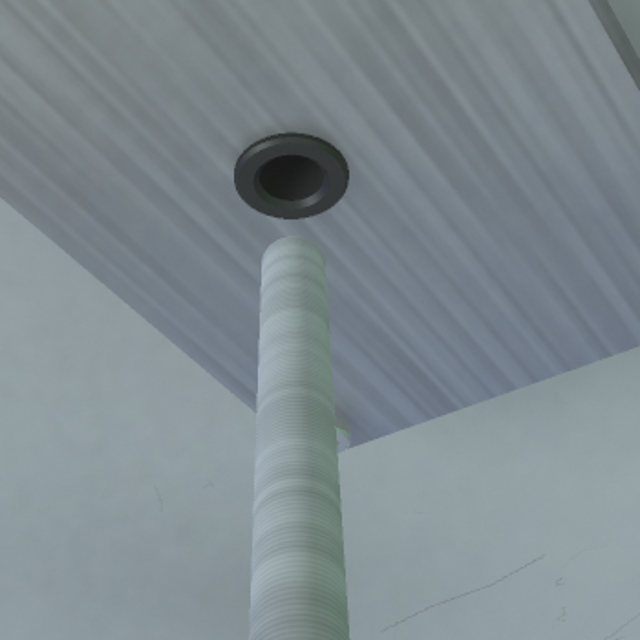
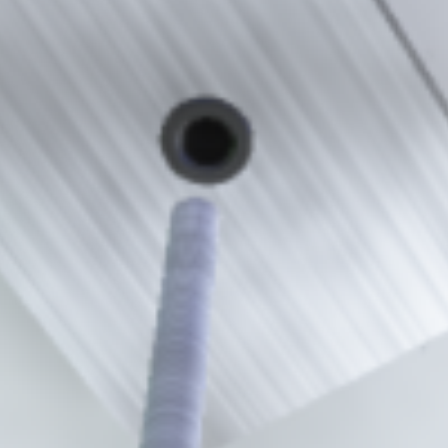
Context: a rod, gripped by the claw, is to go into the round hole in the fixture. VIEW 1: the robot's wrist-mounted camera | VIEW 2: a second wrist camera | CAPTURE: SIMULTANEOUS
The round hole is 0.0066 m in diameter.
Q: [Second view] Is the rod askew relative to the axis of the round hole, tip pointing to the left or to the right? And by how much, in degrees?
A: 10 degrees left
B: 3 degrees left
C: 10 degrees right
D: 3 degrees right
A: B

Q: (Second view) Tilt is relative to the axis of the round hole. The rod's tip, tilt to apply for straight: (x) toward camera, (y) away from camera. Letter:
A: y

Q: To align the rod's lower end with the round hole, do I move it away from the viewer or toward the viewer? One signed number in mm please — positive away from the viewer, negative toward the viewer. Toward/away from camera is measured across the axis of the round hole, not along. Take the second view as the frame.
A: -4

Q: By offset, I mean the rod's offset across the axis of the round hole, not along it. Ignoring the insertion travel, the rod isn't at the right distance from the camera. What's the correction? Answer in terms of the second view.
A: Bring it closer to the camera.
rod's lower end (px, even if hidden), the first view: (293, 261)
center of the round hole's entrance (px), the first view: (291, 182)
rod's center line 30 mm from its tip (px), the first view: (297, 496)
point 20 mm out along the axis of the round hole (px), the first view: (292, 340)
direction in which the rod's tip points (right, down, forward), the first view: [-0.01, -0.43, 0.90]
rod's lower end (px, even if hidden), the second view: (196, 213)
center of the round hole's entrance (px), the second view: (206, 143)
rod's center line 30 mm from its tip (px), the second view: (173, 413)
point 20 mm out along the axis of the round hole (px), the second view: (192, 206)
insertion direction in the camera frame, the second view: [0.00, -0.31, 0.95]
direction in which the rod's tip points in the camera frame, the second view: [0.01, -0.58, 0.81]
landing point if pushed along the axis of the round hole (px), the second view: (205, 170)
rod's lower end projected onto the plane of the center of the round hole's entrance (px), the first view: (292, 157)
